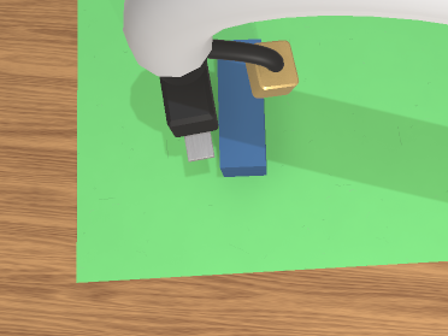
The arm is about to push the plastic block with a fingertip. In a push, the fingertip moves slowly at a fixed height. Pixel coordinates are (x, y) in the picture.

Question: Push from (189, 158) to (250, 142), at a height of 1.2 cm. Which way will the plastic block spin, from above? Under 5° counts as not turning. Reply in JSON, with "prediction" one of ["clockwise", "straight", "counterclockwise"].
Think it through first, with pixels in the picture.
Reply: In the picture, it goes mostly right.
The center of mass is at (242, 108).
The push's line passes below the center of mass.
Pushing right, below the center of mass, turns it counterclockwise.
Answer: {"prediction": "counterclockwise"}
